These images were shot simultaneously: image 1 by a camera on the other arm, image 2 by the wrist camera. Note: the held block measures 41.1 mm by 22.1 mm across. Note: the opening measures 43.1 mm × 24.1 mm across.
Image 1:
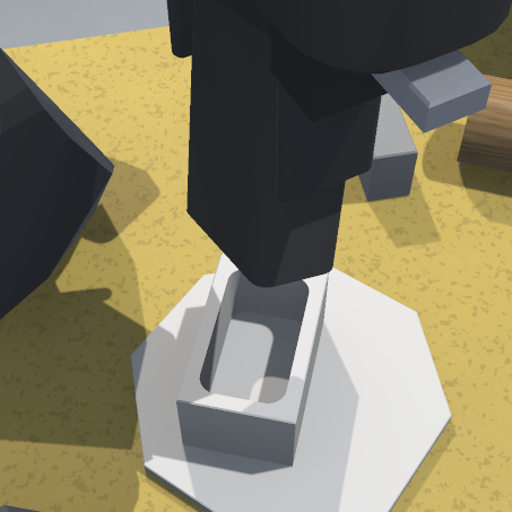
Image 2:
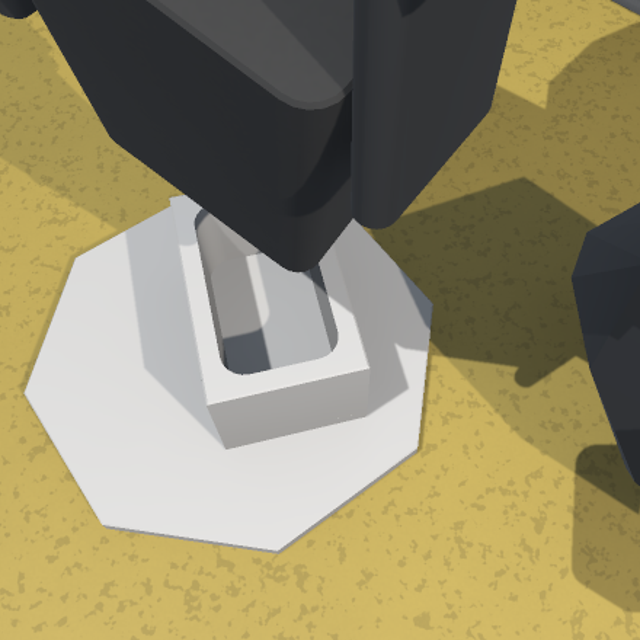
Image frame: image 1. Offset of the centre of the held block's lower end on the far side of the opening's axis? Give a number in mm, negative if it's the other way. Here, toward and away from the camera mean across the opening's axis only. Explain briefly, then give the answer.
Image 1: lower end at (257, 238), opening at (256, 332)
Image 2: lower end at (242, 153), opening at (263, 276)
Let g be the gap along the axis, d the offset away from image 1's camera, and s the offset to the right in image 1
s ≈ 0.3 mm
In image 1 it looks 23.3 mm out along the axis: 0.55 g + 0.83 d = 23.3
In image 2 it looks 19.9 mm out along the axis: 0.55 g - 0.81 d - 0.21 s = 19.9
Solving: g = 39.3 mm, d = 2.0 mm
So: 2.0
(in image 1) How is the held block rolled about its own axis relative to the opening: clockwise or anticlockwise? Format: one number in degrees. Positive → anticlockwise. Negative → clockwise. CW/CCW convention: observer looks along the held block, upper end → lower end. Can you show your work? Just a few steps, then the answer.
Across its lower end, its midline runs from (218, 246) to (293, 230)
Matched to the opening, that would run from (215, 231) to (299, 245)
So it's rolled about 40° anticlockwise
So: 40
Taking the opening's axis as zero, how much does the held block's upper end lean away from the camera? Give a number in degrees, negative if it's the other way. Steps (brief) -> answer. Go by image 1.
If it were straight, the held block would be seen about 39° from end-on
It's seen about 59° from end-on
Its upper end leans 59 - 39 = 20° further from the camera, so its lower end points nearer to the camera
So: 20
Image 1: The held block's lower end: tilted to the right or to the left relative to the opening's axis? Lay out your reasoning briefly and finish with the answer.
Lower end at (257, 238)
30 mm back along its center line: (266, 125)
If it were straight, that would be at (256, 151)
The difference has a component of 10.2 px to the right
At about 4.47 px/mm, that's 10.2 / 4.47 = 2.3 mm
Its upper end leans asin(2.3 / 30) = 4° that way, so its lower end points to the left
So: Left
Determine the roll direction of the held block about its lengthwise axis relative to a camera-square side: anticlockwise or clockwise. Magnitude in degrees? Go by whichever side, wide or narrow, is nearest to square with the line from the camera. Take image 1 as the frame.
Anticlockwise, 31°
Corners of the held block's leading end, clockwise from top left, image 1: (183, 208), (255, 193), (336, 271), (258, 290)
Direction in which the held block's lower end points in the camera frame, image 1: [-0.07, 0.80, 0.59]
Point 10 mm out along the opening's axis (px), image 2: (258, 249)
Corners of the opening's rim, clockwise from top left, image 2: (191, 207), (297, 187), (343, 353), (224, 380)
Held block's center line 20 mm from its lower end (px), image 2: (233, 94)
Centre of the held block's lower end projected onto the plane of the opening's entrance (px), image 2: (265, 284)
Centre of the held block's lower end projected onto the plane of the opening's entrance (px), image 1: (257, 327)
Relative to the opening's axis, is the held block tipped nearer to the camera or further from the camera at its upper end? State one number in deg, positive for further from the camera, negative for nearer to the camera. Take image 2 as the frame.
-20
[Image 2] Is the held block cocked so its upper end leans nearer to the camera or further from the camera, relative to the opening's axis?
Nearer
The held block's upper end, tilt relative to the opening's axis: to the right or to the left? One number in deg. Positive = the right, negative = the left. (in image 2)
1
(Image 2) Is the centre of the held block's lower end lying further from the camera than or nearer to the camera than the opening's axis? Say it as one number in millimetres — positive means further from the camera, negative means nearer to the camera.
-1.9
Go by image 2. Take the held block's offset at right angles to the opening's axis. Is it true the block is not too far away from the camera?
Yes
